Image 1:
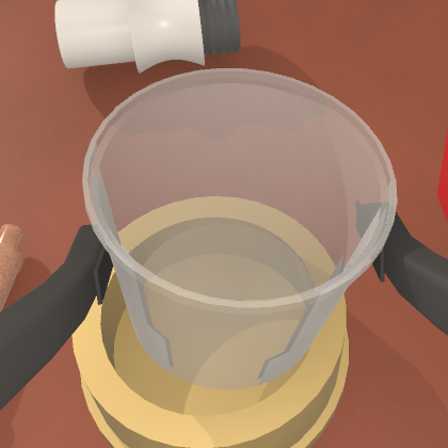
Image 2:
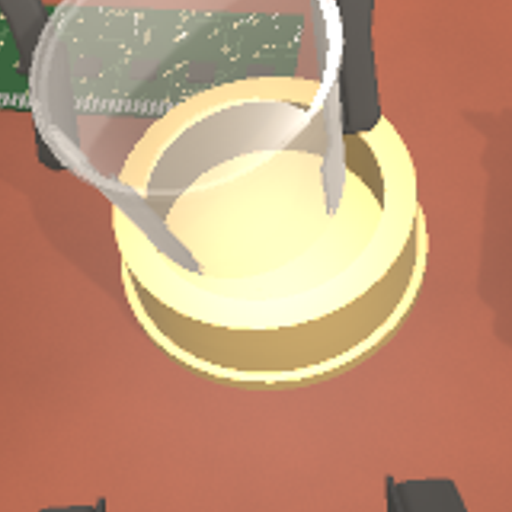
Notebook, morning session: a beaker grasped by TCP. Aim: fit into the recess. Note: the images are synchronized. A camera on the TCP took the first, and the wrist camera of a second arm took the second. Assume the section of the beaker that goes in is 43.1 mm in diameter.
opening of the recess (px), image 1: x=209, y=306
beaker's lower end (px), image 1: x=226, y=298
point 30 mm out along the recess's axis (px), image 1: x=198, y=235
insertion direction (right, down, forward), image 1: [0.02, 0.65, 0.76]
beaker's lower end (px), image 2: x=241, y=185
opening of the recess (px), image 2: x=263, y=196
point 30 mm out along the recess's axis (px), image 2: x=246, y=104
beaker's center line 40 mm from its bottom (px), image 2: x=188, y=69
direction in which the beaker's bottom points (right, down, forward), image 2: [0.21, 0.41, 0.89]
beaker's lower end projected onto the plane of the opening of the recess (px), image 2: x=244, y=196
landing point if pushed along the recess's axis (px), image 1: x=227, y=307
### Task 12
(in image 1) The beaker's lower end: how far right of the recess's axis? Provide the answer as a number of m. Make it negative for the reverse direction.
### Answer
0.0040
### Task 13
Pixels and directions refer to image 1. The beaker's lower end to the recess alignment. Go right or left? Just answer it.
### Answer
left
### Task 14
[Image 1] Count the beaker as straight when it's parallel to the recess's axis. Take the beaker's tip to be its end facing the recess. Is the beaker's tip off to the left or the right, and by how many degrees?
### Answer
The left, 7.3°
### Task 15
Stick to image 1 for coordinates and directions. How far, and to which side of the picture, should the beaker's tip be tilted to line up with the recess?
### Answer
7.3° to the right
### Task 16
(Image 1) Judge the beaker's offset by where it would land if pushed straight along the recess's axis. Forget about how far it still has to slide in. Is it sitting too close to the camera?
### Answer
Yes
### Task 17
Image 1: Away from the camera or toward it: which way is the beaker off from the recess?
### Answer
toward
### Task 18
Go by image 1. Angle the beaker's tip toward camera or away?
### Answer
away
